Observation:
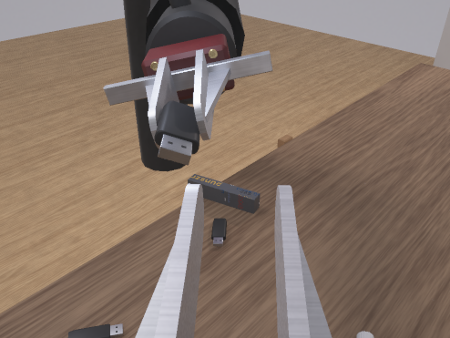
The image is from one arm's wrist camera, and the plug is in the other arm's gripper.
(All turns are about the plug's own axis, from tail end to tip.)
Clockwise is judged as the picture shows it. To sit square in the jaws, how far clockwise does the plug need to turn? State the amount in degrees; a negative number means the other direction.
-31
